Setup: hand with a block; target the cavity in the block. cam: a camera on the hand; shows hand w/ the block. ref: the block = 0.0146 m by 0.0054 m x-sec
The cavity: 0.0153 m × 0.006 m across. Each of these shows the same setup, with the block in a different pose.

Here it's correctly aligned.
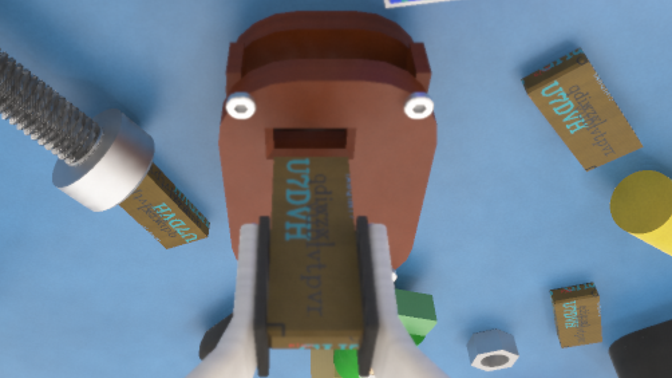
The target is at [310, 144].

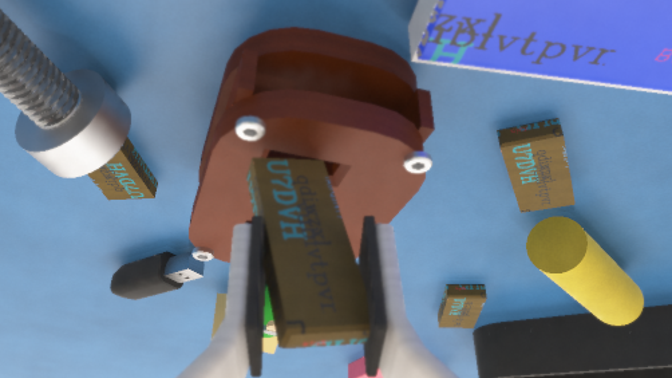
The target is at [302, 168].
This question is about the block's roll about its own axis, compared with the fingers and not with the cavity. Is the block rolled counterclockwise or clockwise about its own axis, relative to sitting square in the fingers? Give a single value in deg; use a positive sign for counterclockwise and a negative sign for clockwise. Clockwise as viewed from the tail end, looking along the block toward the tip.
-15.2
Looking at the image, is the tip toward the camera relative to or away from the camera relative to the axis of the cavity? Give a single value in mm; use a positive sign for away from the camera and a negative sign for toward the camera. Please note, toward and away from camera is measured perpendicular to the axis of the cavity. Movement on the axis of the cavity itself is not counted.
-4
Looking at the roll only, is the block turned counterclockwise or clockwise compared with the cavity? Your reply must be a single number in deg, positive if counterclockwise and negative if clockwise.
-0.3

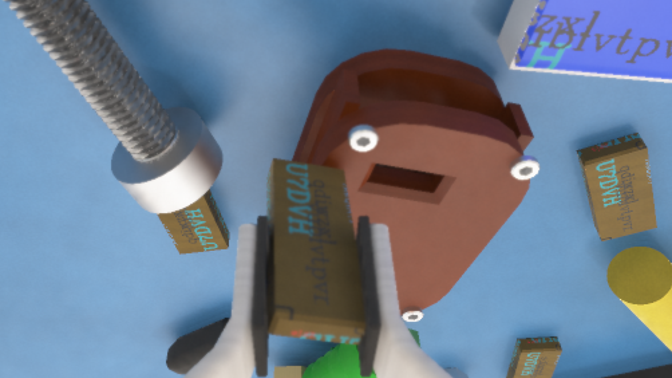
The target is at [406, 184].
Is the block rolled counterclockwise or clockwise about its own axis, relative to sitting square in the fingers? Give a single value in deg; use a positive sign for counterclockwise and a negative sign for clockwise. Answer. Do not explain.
-14.3
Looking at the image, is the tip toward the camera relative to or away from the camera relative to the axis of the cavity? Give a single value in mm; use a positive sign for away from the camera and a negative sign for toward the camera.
-7
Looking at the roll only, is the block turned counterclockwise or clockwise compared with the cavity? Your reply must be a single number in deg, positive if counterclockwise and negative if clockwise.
-0.4

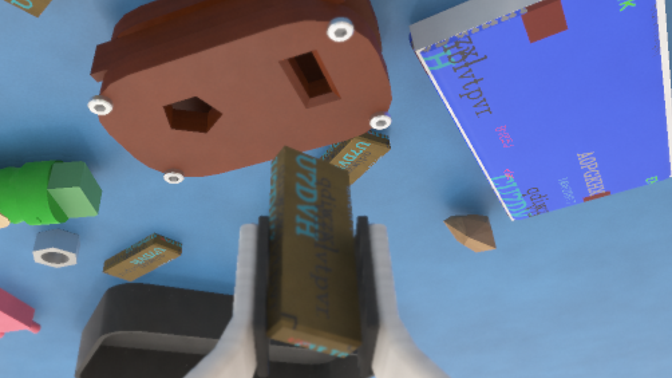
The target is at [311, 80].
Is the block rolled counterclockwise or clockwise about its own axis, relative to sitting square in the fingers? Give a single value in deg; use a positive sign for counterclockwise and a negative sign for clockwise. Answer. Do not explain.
-29.9
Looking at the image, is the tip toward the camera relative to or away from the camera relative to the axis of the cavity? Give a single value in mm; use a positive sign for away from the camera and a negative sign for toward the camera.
-5
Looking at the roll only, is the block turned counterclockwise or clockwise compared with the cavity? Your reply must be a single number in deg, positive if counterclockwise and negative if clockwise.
38.9
